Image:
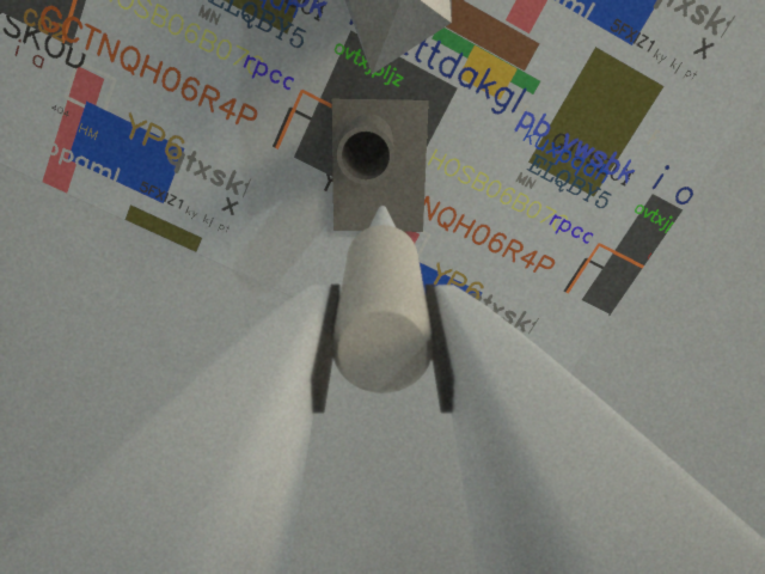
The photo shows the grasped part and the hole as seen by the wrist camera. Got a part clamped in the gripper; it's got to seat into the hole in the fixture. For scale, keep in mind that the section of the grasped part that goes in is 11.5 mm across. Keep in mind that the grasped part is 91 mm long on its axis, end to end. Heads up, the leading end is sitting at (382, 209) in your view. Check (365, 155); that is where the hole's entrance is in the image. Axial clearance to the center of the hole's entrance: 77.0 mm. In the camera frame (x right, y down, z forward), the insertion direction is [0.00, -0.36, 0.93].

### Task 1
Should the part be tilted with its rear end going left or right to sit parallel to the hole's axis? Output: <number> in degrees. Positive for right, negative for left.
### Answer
0
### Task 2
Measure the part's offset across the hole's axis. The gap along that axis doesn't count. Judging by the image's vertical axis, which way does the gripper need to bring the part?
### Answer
Up
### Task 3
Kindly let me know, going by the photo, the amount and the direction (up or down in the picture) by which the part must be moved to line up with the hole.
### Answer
Up, 3 mm
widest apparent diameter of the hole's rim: 49 px
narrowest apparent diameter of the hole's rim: 48 px
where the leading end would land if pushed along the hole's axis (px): (382, 164)
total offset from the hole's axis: 8 mm
